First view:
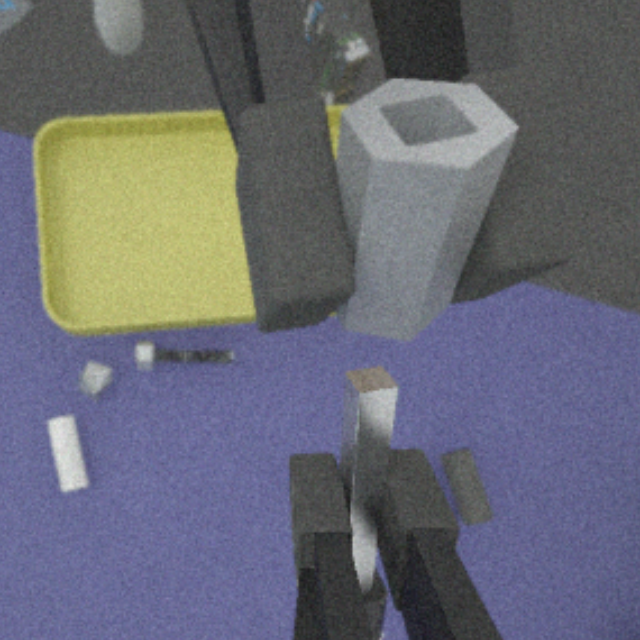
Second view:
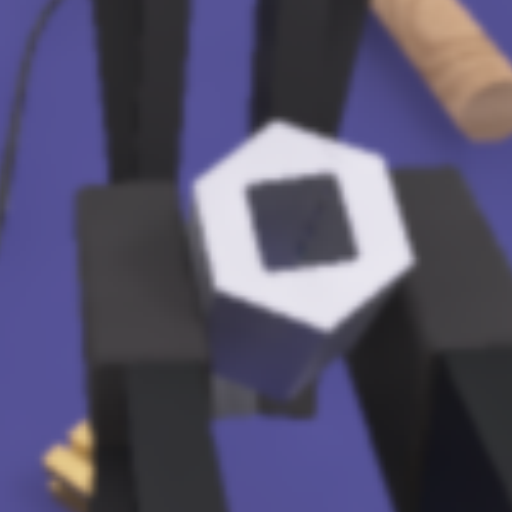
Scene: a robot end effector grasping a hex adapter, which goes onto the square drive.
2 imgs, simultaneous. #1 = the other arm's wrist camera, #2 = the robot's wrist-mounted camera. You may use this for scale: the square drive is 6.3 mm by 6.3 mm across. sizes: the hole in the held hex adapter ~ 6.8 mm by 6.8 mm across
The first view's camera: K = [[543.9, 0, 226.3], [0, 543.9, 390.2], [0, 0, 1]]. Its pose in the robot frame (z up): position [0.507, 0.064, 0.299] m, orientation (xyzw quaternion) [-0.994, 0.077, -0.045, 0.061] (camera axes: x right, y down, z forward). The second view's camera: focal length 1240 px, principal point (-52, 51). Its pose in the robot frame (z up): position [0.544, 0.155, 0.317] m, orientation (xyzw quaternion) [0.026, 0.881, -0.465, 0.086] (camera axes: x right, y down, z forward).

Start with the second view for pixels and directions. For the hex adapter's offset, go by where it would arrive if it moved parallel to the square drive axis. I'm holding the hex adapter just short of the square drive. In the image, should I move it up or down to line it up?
down
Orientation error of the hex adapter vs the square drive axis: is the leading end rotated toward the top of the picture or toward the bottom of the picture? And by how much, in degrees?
22 deg down
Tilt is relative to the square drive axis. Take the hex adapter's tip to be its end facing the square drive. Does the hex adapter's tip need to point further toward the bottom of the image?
No
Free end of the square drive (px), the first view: (371, 379)
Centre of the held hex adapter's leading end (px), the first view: (383, 296)
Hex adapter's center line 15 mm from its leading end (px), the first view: (409, 192)
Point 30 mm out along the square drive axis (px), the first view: (390, 178)
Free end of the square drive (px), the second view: (220, 385)
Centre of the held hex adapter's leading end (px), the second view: (263, 313)
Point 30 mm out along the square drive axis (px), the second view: (250, 450)
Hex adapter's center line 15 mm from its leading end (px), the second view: (286, 256)
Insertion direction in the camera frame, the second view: [0.14, 0.10, 0.98]
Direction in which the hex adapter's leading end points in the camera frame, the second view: [0.11, 0.47, 0.88]
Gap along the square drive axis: 18.2 mm
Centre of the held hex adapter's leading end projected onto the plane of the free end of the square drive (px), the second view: (243, 294)
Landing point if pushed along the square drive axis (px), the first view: (371, 414)
